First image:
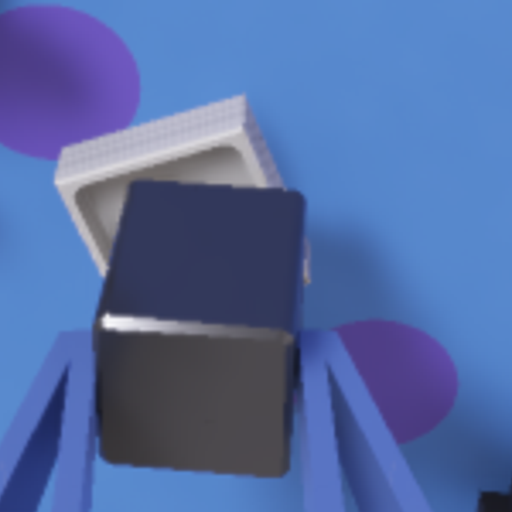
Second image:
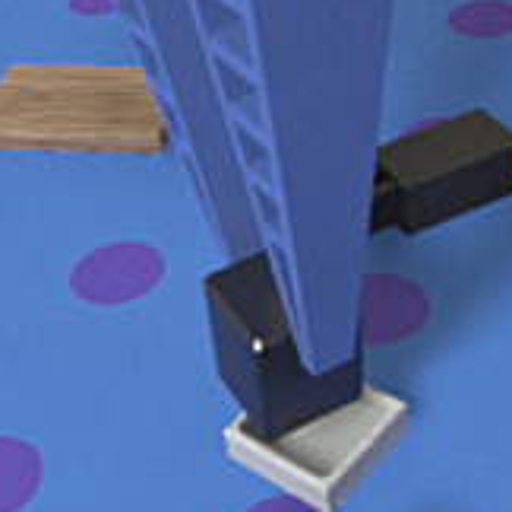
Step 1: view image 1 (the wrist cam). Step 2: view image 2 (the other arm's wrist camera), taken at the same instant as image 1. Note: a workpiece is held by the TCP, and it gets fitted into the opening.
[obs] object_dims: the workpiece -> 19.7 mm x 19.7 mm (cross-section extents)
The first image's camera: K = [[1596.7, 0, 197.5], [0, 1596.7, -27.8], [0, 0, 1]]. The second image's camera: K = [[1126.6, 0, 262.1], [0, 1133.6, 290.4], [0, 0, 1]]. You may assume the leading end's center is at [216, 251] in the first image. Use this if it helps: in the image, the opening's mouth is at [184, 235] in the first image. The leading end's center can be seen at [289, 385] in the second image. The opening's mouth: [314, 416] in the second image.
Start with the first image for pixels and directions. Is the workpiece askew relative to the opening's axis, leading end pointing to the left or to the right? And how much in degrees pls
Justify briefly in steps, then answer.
Leading end at [216, 251]
20 mm back along its center line: [196, 376]
If it were straight, that would be at [207, 373]
The difference has a component of 10.9 px to the left
At about 9.91 px/mm, that's 10.9 / 9.91 = 1.1 mm
Its back end leans asin(1.1 / 20) = 3° that way, so its leading end points to the right
So: Right, 3 degrees

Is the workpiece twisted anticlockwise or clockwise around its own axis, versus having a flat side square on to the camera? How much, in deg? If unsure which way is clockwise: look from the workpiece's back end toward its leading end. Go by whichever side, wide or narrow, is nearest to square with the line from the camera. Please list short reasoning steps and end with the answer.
Across its leading end, its midline runs from [136, 246] to [298, 257]
Square to the camera, that would run from [136, 238] to [297, 265]
So it's rolled about 7° anticlockwise
So: Anticlockwise, 7 degrees

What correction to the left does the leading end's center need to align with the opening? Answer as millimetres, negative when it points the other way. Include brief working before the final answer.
Leading end at [216, 251], opening at [184, 235]
Gap along the axis ≈ 5.7 mm
Pushed straight in, it lands at [219, 221]
Its miss has a component of 33.7 px to the right
Scale that way ≈ 8.67 px/mm
Offset = 33.7 / 8.67 = 3.9 mm
So: 3.9

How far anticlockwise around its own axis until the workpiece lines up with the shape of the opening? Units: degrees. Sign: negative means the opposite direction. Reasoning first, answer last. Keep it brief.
Across its leading end, its midline runs from [136, 246] to [298, 257]
Matched to the opening, that would run from [142, 269] to [293, 233]
So it's rolled about 21° clockwise
So: 21

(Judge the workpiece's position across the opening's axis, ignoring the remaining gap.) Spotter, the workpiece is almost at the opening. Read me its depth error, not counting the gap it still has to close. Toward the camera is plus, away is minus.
+2.4 mm
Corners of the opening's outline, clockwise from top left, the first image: [68, 189], [236, 140], [297, 279], [135, 323]
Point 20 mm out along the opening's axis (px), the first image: [171, 350]
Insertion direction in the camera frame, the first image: [0.06, -0.46, 0.89]
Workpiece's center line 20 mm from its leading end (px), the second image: [282, 304]
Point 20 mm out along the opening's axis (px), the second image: [303, 335]
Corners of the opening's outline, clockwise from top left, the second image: [233, 428], [305, 358], [396, 404], [324, 480]
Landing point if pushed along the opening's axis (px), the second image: [293, 407]
